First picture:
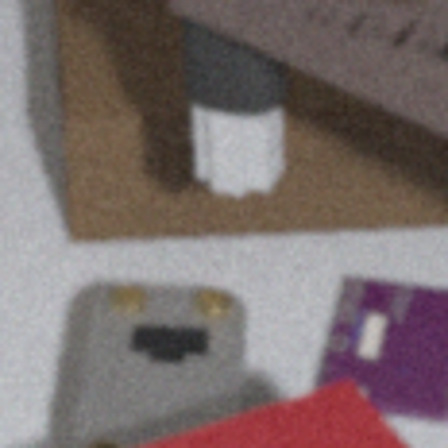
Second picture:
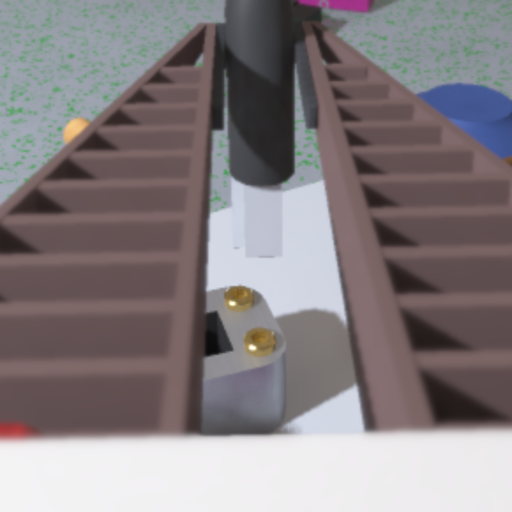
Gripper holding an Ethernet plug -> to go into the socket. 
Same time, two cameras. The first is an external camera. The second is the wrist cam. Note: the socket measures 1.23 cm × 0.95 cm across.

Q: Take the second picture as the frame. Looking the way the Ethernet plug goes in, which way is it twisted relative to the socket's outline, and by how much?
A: Clockwise, 17°
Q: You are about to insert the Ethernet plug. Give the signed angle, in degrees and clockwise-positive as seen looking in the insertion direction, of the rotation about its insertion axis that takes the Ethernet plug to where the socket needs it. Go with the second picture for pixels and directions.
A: -17°
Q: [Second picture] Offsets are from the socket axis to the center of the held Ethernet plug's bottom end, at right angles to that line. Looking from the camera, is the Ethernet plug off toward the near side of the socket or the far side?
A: Near side
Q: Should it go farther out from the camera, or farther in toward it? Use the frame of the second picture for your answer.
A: Farther out from the camera, 8.0 mm.
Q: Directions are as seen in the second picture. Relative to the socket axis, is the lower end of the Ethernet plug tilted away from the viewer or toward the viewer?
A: Toward
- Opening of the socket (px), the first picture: [169, 339]
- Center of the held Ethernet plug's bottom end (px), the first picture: [240, 174]
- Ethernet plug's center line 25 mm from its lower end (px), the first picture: [233, 41]
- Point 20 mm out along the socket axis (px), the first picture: [168, 240]
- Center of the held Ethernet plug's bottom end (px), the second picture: [263, 239]
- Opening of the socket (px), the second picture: [208, 333]
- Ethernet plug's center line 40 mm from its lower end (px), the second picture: [259, 34]
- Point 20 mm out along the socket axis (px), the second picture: [205, 249]
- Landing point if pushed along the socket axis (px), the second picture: [263, 361]
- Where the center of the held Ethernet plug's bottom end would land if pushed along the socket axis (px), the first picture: [240, 311]
